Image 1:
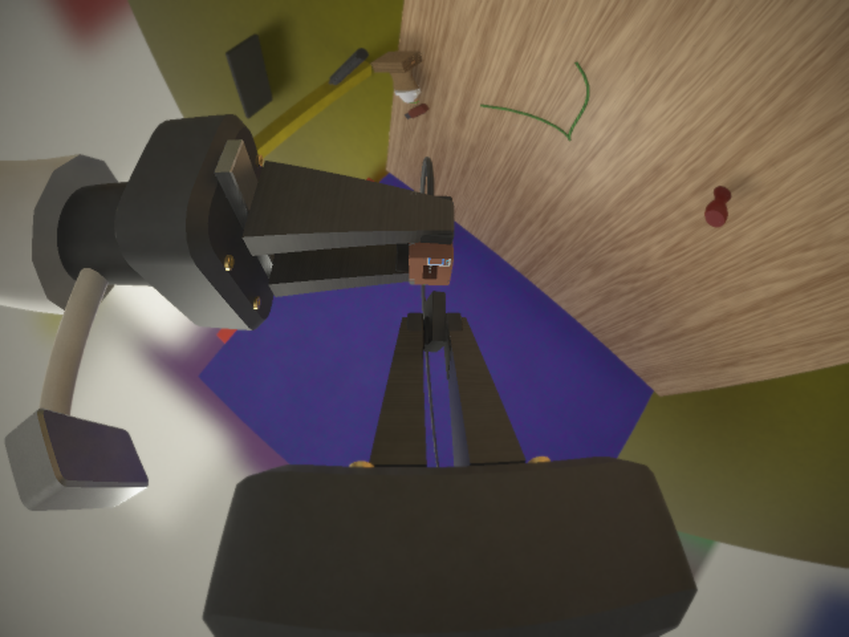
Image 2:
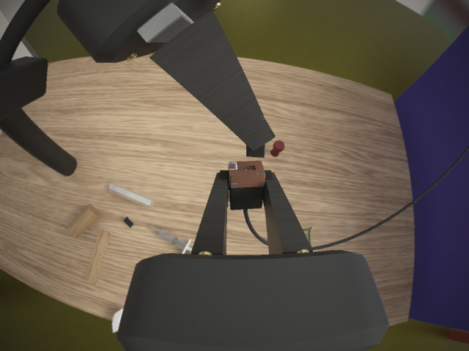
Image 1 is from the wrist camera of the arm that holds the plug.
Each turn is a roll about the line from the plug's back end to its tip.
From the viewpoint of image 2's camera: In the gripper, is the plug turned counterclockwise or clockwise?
clockwise
